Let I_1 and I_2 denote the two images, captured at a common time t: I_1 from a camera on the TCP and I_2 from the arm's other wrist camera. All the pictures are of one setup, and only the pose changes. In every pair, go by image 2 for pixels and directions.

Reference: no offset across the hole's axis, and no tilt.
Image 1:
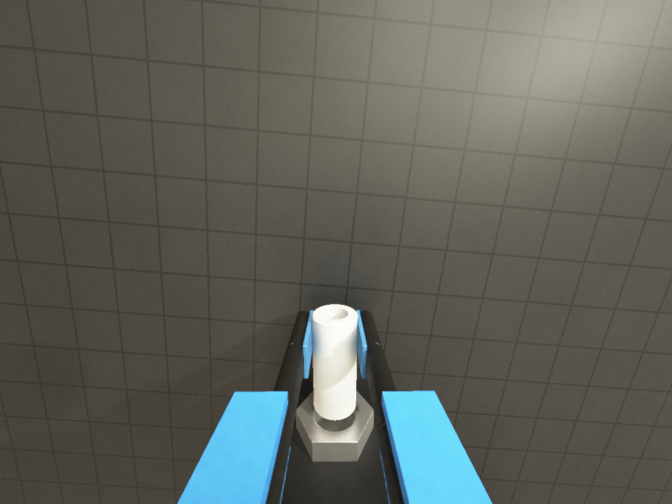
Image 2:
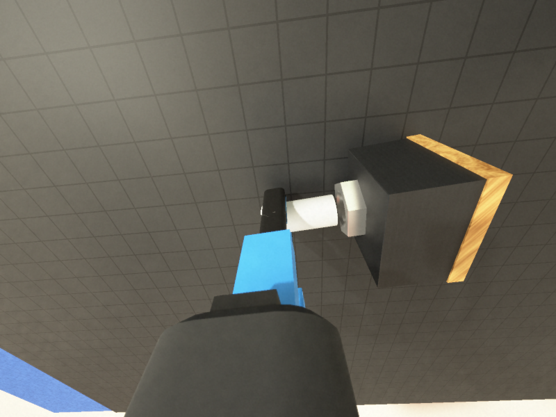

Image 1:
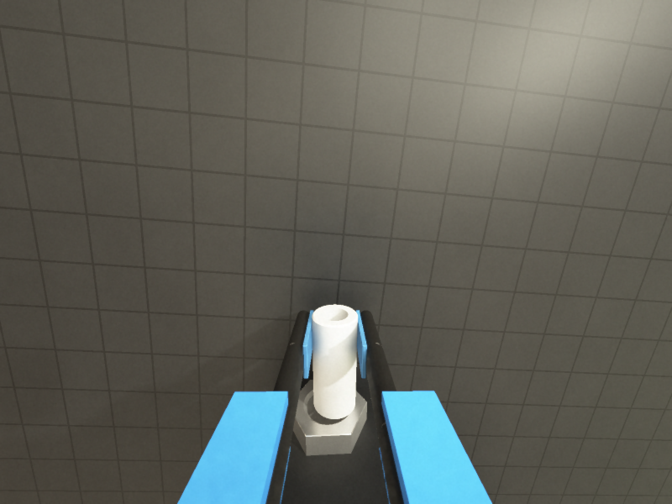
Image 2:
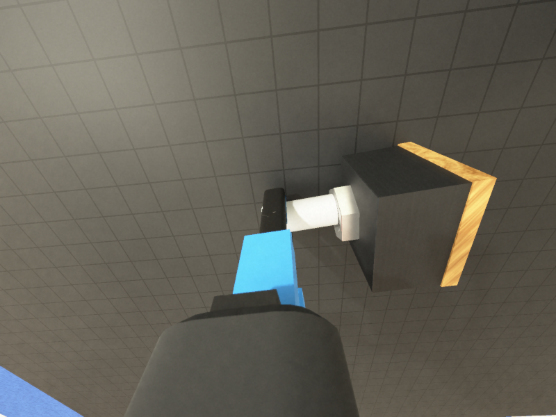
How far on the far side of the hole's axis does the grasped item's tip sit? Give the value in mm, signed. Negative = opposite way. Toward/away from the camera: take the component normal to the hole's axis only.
-1.3
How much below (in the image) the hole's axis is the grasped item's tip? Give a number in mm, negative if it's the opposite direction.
-4.3
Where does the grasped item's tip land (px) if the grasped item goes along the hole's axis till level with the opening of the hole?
[334, 209]

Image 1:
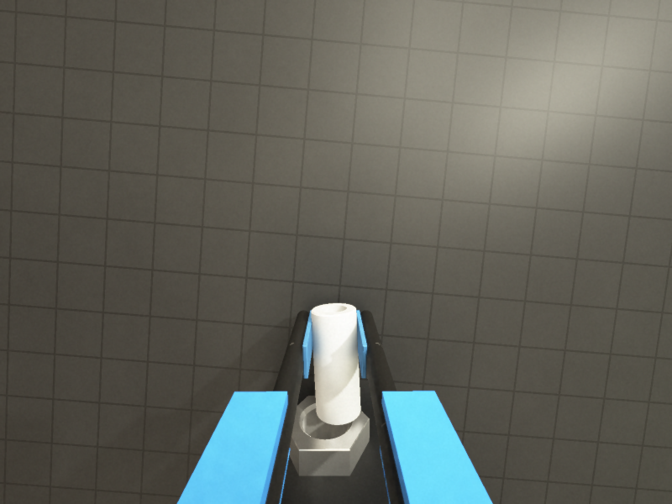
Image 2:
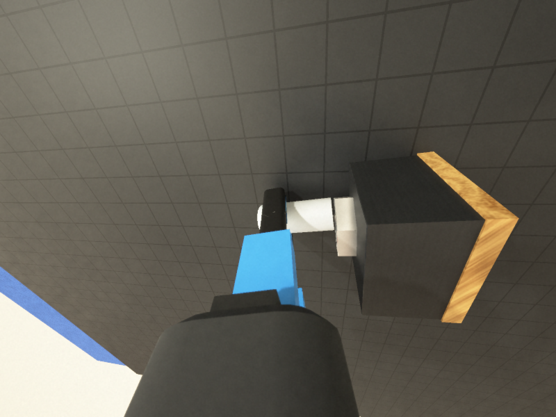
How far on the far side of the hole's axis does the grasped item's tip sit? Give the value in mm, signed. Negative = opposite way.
0.2
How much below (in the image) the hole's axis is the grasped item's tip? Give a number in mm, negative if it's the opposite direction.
-9.3
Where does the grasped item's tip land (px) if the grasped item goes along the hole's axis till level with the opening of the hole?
[334, 213]
